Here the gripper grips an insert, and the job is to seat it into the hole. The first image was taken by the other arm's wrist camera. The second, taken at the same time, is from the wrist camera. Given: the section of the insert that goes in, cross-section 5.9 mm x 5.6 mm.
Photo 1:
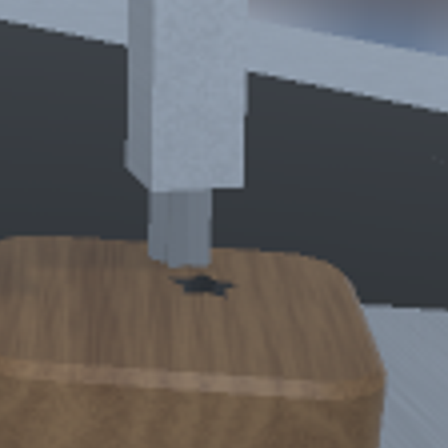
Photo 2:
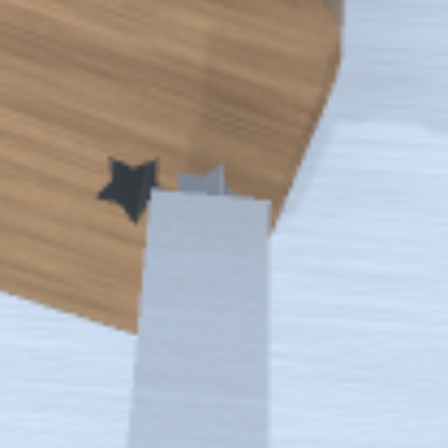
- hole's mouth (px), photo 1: [203, 285]
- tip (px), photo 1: [182, 259]
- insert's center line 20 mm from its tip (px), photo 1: [186, 43]
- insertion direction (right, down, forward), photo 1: [-0.09, 0.98, 0.19]
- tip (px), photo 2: [207, 195]
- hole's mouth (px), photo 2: [134, 188]
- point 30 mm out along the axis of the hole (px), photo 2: [91, 422]
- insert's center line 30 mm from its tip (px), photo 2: [197, 410]
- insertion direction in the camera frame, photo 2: [0.08, -0.73, 0.68]
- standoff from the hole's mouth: 0 mm
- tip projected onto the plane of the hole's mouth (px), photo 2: [208, 193]
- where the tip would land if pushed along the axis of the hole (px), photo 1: [182, 262]

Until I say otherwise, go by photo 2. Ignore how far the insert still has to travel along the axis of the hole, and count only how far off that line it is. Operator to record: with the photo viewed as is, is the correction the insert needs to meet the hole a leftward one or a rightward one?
Leftward

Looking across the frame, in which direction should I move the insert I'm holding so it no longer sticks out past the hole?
To the left.

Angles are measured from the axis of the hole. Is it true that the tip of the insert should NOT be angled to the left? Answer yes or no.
yes

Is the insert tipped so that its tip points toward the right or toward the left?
Its tip points toward the left.

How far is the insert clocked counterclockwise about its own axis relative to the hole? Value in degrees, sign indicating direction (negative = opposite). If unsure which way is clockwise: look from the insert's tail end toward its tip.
+14

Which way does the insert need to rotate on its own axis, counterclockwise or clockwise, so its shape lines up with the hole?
clockwise

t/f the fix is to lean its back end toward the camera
false

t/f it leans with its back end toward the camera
true
